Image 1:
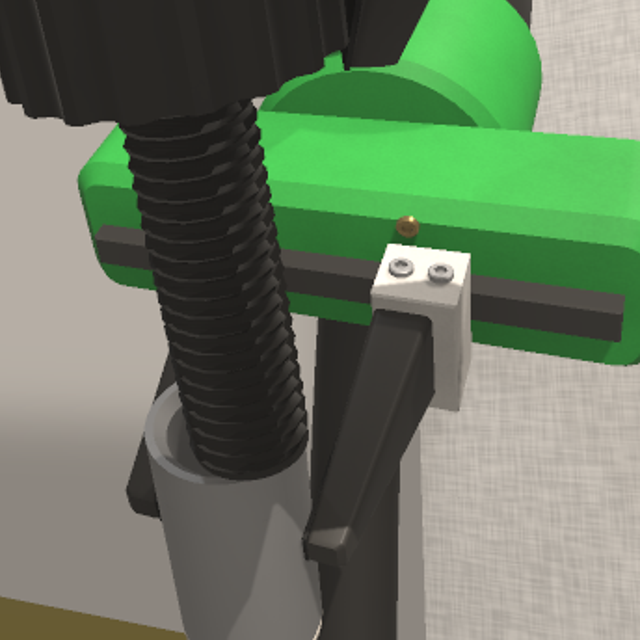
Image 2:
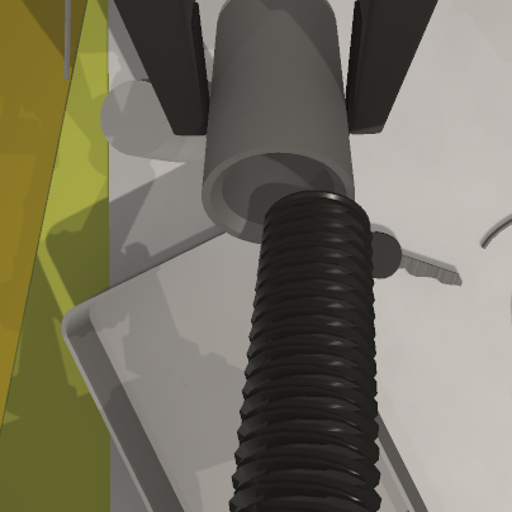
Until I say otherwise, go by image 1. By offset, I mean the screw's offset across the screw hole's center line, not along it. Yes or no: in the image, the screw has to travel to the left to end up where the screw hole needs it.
Yes

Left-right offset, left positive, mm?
-4.2 mm

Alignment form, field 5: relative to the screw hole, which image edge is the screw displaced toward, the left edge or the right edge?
Right edge

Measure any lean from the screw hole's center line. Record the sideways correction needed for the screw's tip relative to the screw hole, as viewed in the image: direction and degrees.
Left, 2°

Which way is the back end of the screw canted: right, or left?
It's canted left.

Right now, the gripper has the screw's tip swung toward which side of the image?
Right

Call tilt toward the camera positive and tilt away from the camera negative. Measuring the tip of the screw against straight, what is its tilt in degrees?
+5°

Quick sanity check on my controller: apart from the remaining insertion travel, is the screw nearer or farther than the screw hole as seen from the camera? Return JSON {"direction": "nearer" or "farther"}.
{"direction": "nearer"}

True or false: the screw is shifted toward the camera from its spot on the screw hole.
True

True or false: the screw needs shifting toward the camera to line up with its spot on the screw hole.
False
